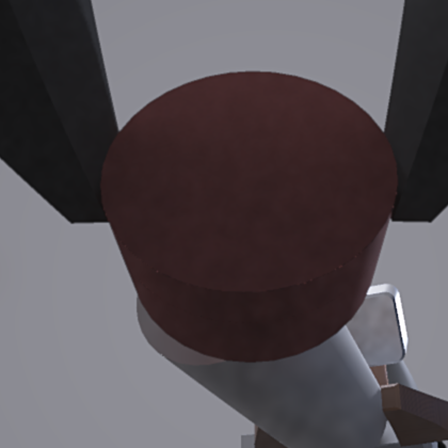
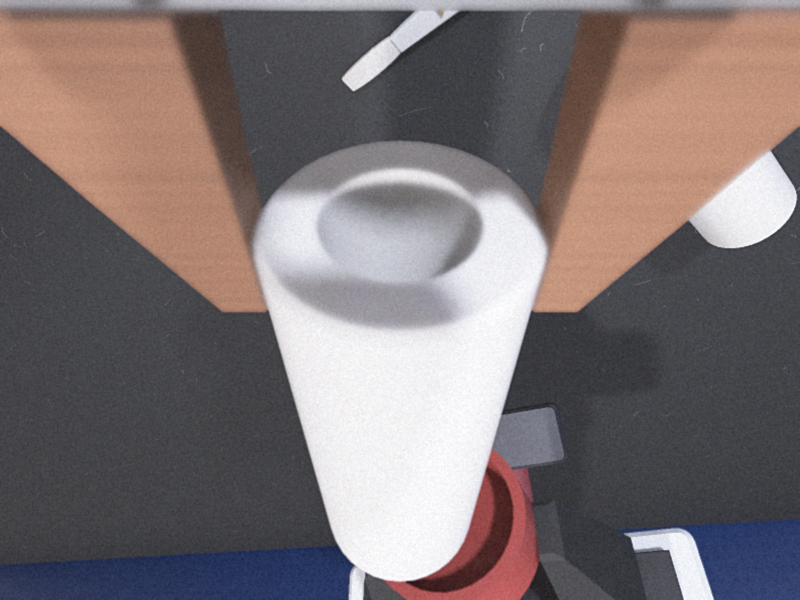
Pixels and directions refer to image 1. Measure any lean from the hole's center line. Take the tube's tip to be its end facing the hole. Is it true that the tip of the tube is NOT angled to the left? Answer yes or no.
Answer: no
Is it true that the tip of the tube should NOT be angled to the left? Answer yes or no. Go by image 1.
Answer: yes
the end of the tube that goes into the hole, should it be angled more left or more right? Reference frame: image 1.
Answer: right
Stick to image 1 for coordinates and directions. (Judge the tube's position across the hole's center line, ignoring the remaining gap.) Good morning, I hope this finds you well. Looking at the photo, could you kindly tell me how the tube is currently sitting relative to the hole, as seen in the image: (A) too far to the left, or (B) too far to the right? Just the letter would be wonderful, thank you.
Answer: A
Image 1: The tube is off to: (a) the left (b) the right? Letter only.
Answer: a
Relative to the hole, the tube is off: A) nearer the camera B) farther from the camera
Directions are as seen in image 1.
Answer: B
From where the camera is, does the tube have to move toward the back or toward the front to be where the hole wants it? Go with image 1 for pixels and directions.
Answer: front
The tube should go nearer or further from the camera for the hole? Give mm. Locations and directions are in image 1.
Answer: Nearer, 1 mm.
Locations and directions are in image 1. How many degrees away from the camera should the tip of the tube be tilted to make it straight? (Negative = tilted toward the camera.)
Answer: -3°
